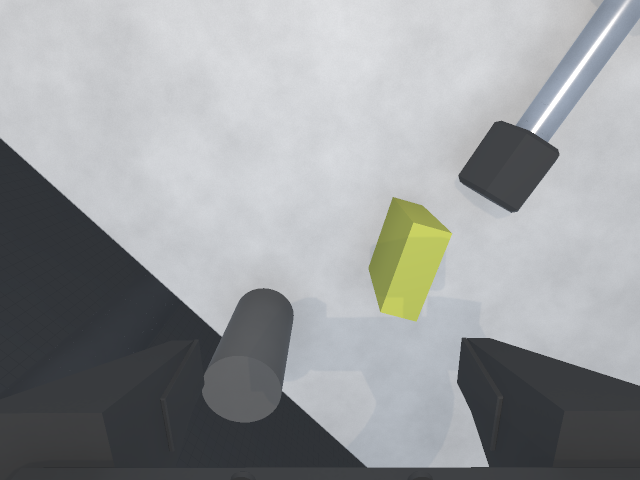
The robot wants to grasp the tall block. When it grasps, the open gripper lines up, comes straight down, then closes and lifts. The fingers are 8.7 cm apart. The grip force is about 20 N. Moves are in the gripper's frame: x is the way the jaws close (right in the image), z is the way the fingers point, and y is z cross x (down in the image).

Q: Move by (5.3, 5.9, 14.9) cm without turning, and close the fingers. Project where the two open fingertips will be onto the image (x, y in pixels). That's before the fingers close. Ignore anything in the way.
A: (342, 308) and (458, 306)

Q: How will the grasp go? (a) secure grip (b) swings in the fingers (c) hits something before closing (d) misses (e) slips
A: a
